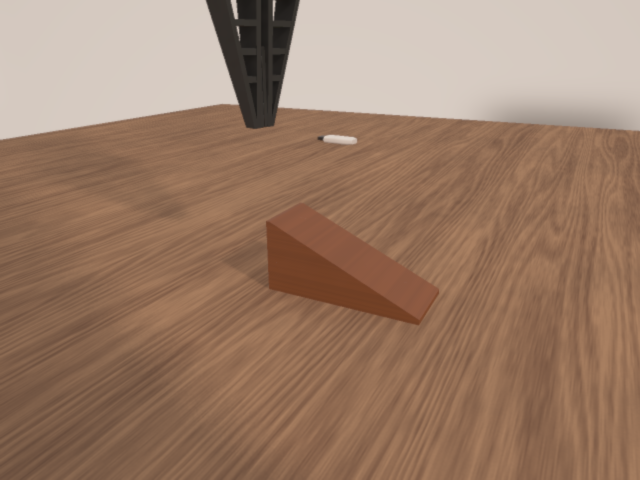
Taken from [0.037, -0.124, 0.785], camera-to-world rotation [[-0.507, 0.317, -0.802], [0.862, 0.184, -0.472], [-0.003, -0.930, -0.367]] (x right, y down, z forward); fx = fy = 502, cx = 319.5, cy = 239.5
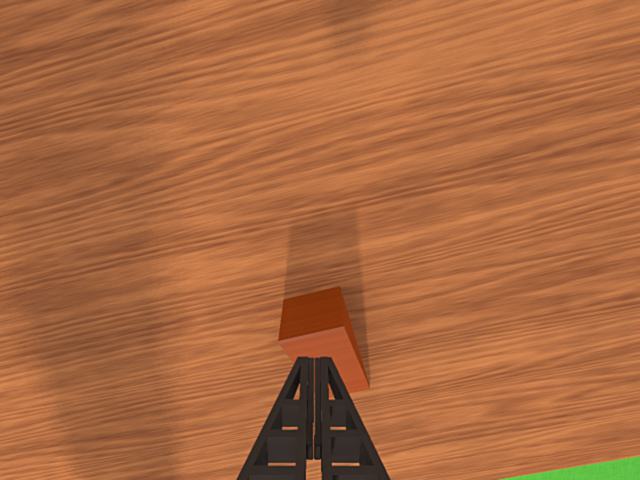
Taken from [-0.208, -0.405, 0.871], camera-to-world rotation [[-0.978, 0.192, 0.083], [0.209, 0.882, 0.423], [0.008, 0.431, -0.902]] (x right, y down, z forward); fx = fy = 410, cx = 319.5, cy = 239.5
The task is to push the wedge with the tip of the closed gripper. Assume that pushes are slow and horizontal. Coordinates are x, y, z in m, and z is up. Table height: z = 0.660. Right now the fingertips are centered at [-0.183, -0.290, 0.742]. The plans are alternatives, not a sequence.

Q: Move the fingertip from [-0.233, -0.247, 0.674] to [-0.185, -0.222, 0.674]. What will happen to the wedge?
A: It slides, and turns clockwise by about 30° (seen from above).

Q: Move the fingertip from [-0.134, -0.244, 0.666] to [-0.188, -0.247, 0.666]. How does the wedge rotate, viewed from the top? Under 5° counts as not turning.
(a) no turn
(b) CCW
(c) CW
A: c

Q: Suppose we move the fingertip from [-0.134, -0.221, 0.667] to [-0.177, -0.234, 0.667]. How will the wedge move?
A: It slides, and turns counterclockwise by about 30° (seen from above).

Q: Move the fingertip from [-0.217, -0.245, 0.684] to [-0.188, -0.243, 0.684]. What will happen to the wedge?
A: It slides along with almost no turn.
